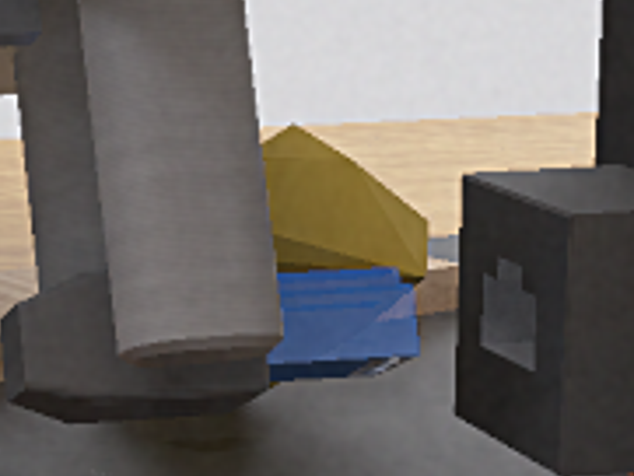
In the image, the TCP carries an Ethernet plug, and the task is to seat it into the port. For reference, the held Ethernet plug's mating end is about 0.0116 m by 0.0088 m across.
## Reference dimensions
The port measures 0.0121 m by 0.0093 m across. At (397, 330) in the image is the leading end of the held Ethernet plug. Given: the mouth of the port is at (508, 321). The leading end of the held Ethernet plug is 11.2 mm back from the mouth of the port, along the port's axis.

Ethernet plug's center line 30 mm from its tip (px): (86, 349)
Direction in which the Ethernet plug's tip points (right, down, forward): [0.97, -0.08, 0.24]
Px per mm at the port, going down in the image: 10.6
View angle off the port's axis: 66 degrees
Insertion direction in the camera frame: [0.96, -0.09, 0.27]
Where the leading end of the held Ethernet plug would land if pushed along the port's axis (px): (508, 322)
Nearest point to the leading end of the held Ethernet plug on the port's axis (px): (397, 329)
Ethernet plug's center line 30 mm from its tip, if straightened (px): (89, 352)
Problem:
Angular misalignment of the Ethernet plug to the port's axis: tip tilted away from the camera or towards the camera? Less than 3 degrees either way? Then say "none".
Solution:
none
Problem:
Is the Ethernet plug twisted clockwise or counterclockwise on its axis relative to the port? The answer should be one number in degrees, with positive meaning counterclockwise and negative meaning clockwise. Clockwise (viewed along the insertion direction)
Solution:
22
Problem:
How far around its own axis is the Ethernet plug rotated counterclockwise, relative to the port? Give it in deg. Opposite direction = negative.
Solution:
22
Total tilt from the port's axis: 2 degrees
